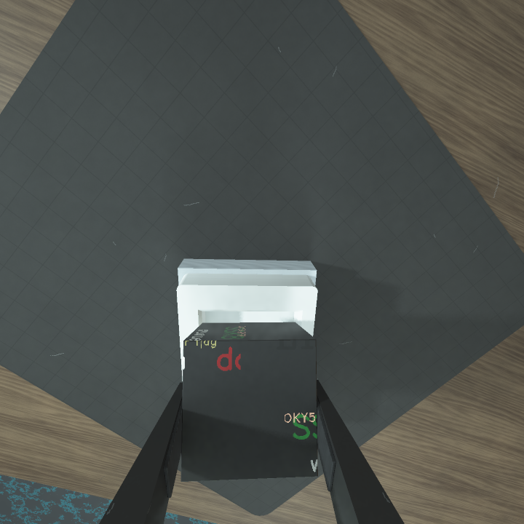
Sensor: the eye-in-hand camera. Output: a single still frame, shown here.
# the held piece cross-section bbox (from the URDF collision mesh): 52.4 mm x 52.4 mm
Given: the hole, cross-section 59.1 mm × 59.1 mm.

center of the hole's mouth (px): (249, 354)
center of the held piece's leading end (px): (249, 369)
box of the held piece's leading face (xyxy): [201, 322, 295, 419]
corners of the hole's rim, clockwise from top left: (201, 312), (299, 313), (292, 391), (204, 392)
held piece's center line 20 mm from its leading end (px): (249, 382)
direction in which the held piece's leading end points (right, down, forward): [-0.05, 0.07, 1.00]
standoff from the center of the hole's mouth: 21.6 mm
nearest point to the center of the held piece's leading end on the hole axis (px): (250, 378)
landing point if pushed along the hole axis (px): (248, 346)
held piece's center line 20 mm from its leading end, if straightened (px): (249, 397)
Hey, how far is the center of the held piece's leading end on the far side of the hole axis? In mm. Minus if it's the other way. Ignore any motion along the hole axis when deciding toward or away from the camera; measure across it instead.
-5.7
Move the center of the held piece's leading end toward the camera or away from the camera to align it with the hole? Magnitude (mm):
away, 5.7 mm
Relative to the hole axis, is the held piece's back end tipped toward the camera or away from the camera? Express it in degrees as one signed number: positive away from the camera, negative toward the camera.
-22
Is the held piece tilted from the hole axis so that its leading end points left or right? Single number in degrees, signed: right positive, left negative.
0
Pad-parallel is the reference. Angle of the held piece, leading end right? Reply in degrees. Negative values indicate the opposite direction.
0
